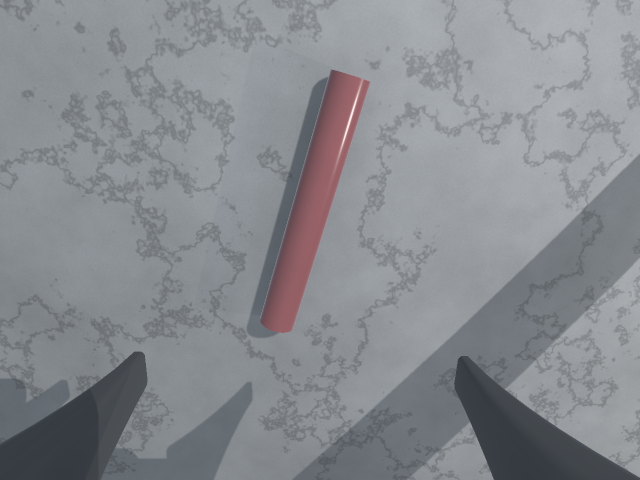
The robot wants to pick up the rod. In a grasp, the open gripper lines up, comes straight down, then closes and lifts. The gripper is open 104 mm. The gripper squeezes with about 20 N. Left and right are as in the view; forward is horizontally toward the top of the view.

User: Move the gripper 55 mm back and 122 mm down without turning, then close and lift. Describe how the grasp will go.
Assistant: A finger catches its edge, and pushes it aside.

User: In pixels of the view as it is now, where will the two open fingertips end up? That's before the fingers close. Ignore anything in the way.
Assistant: (223, 325) and (387, 327)
